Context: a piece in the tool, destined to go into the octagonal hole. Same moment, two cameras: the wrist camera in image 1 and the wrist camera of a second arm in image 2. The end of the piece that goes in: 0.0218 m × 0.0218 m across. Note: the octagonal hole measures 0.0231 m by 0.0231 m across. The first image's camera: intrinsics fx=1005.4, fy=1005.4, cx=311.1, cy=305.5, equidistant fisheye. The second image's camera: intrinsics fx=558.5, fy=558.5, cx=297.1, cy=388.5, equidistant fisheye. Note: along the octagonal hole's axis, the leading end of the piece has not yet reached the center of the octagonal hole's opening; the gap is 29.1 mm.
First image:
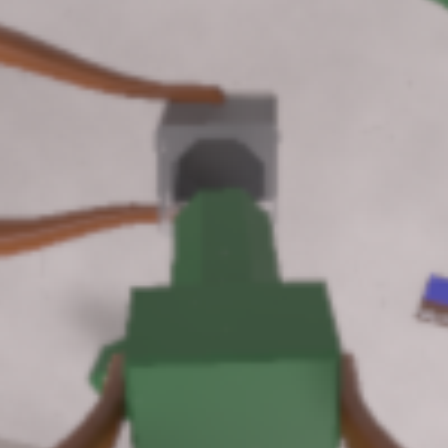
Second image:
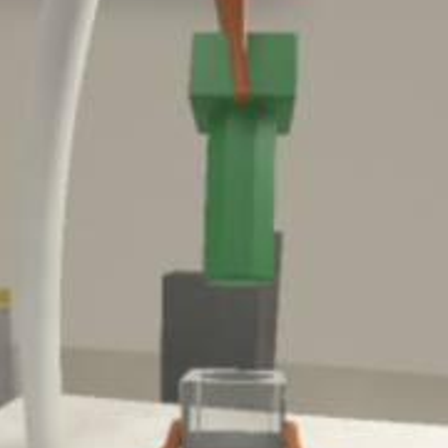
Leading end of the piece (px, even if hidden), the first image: [222, 232]
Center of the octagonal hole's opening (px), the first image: [217, 181]
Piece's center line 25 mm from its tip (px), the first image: [225, 282]
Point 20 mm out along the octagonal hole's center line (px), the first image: [214, 214]
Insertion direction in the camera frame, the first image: [-0.04, -0.50, 0.87]
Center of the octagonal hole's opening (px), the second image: [235, 375]
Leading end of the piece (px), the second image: [238, 283]
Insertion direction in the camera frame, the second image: [-0.03, 0.99, 0.14]
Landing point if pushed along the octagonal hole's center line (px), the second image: [236, 374]
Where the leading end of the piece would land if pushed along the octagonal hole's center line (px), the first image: [226, 182]
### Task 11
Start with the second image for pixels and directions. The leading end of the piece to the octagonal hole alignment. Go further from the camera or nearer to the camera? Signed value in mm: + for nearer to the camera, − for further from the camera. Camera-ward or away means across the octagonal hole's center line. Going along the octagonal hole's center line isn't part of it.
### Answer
2
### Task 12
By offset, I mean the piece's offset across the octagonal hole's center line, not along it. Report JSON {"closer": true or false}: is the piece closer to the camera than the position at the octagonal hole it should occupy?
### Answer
{"closer": false}
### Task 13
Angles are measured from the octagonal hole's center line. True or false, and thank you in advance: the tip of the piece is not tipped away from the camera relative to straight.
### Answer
True
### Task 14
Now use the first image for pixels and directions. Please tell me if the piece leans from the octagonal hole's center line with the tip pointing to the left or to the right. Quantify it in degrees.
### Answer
3° left
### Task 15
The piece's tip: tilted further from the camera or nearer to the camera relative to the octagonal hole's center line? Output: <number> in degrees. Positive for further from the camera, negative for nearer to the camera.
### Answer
1
